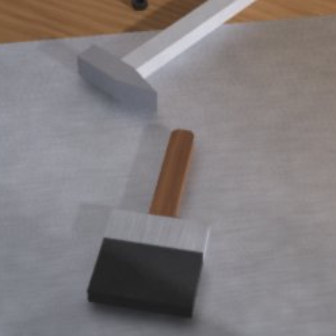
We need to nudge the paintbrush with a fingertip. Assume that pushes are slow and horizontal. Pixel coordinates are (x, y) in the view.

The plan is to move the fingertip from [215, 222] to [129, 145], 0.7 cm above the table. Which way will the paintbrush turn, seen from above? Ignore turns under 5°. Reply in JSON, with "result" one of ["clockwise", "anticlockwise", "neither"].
{"result": "anticlockwise"}
